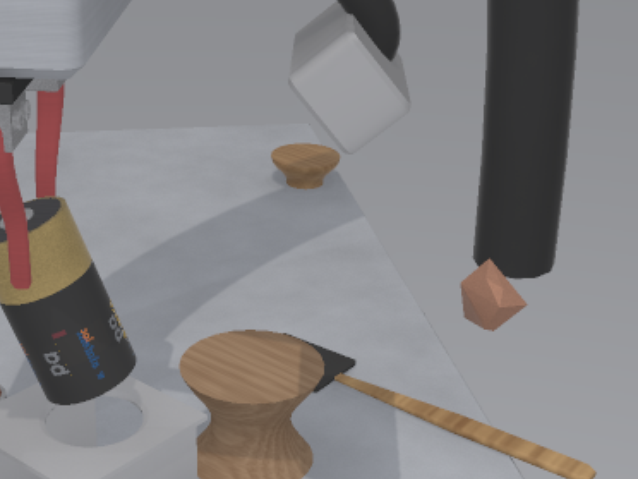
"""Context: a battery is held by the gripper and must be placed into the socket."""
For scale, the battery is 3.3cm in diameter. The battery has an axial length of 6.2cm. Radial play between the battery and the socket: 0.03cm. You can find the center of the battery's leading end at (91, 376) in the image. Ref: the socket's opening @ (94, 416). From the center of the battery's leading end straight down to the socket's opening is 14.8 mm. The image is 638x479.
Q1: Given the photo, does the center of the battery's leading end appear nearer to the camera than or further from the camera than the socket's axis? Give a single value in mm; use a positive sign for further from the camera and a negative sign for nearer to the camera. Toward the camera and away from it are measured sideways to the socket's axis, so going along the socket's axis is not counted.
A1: 2
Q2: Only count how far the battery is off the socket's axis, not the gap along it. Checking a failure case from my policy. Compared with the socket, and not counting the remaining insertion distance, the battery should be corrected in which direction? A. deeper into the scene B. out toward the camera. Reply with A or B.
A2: B
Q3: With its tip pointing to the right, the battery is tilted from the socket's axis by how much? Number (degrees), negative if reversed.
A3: 20
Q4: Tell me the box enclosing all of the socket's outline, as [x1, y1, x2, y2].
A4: [44, 391, 143, 444]
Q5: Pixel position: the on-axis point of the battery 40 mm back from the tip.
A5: (43, 276)
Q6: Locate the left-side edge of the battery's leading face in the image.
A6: (46, 394)
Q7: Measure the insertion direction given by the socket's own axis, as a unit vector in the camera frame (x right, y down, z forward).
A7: [-0.03, 0.90, 0.43]
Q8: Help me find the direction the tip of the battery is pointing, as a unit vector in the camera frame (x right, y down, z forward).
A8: [0.32, 0.85, 0.41]
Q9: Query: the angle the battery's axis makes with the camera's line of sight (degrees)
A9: 64 degrees
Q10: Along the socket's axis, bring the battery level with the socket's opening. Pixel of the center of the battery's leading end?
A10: (93, 413)
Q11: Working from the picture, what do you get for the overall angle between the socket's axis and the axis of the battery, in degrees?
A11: 20 degrees
